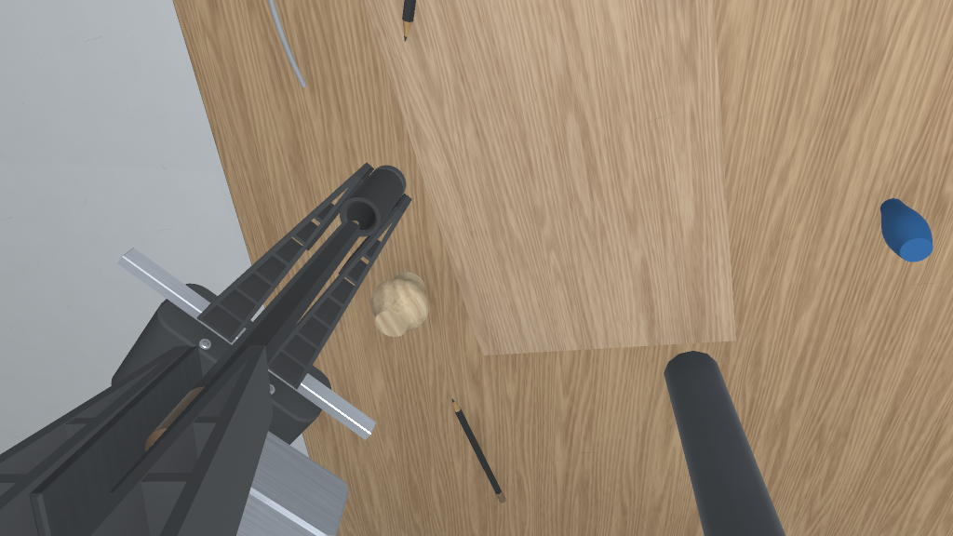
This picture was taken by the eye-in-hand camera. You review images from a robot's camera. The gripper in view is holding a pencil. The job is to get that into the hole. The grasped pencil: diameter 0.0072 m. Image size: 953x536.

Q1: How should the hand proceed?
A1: Swing the pencil's rear end 6.8 degrees left and 8.1 degrees down in the image, pivoting on its leading end. Move the pencil 1.1 mm up in the image. Then slide it straight in.
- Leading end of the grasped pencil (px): (357, 221)
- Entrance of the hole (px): (360, 217)
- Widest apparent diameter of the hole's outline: 30 px
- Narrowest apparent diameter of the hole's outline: 26 px
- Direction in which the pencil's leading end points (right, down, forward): [0.01, -0.29, 0.96]
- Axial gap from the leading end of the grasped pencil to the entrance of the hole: 1.1 mm
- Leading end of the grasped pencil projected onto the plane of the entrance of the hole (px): (358, 220)
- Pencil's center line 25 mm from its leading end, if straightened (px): (333, 250)
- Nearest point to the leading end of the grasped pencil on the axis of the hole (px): (359, 218)
